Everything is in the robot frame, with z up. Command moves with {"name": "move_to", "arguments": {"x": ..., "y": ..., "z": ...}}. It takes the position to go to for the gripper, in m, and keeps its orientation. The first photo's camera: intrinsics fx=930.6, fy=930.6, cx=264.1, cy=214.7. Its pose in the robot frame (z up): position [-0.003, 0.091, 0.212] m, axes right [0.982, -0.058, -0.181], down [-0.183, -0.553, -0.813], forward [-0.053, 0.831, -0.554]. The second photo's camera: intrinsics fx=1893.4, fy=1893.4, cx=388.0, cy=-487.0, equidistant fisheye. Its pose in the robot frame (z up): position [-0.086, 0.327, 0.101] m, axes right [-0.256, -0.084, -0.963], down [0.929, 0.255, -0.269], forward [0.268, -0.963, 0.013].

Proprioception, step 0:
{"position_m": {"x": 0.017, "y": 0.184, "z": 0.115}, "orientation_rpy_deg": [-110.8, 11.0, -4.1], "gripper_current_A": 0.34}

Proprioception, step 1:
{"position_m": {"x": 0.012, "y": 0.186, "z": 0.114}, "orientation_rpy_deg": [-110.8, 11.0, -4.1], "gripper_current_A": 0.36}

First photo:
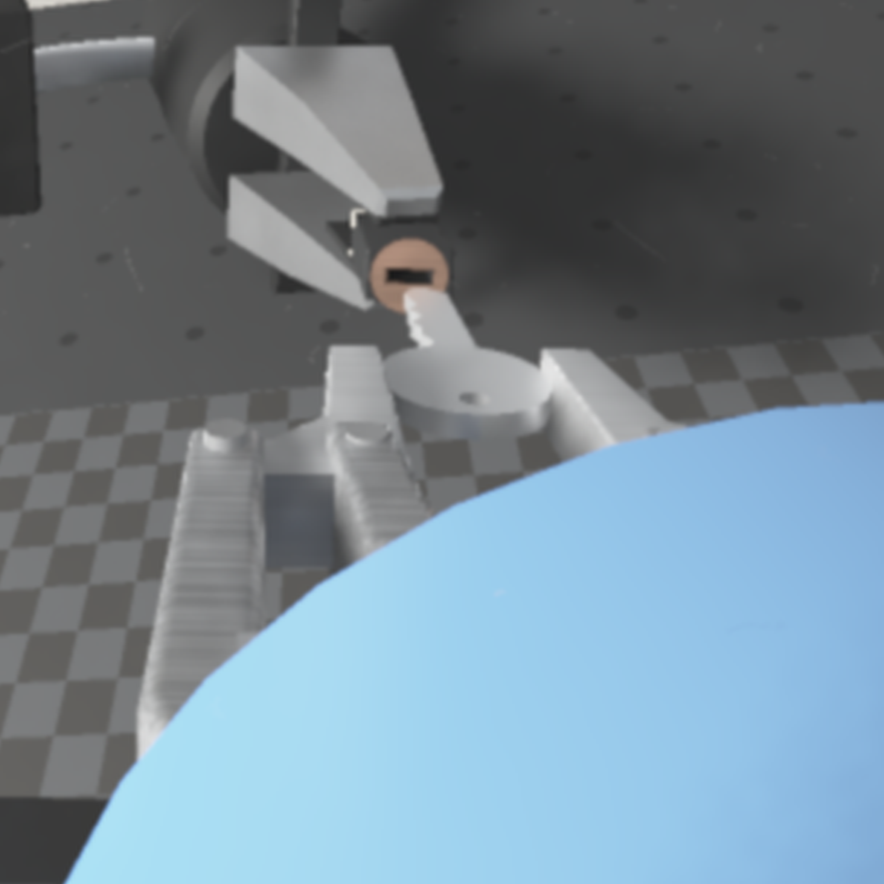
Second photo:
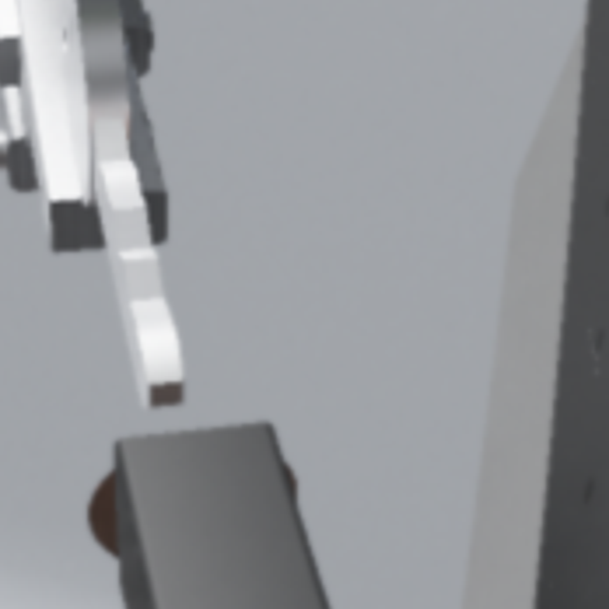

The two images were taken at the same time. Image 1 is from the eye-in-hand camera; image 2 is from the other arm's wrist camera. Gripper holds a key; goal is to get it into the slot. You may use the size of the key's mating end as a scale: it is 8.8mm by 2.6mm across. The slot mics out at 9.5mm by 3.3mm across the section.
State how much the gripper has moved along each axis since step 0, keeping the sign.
{"x": -0.005, "y": 0.002, "z": -0.001}

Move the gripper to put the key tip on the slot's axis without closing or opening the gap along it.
{"name": "move_to", "arguments": {"x": 0.012, "y": 0.186, "z": 0.114}}
